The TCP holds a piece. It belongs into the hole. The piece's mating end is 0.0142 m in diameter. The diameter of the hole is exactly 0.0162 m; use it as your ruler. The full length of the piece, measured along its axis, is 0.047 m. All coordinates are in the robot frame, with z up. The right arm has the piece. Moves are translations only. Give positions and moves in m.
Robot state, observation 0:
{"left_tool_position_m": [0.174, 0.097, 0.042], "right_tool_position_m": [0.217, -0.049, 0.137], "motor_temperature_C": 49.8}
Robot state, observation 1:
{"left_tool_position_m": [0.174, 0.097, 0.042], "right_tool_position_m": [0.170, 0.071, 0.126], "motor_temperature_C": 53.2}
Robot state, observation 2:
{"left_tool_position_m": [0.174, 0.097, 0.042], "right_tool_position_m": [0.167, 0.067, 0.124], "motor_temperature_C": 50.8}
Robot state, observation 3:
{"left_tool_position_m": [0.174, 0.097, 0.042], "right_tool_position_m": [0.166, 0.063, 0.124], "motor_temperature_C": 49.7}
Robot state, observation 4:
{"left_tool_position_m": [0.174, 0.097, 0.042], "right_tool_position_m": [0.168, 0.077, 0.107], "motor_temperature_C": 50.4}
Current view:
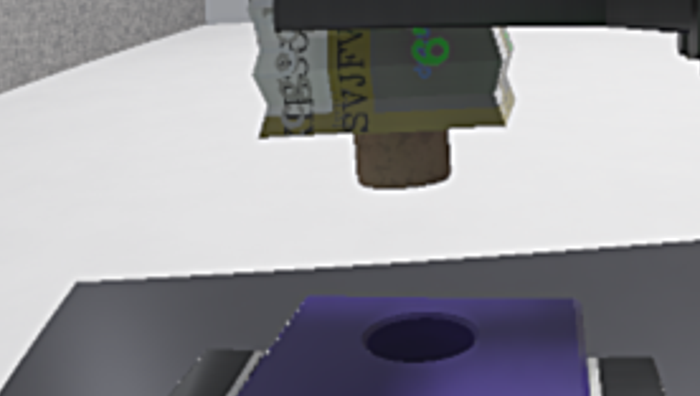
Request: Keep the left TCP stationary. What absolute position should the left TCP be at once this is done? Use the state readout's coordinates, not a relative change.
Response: [0.174, 0.097, 0.042]
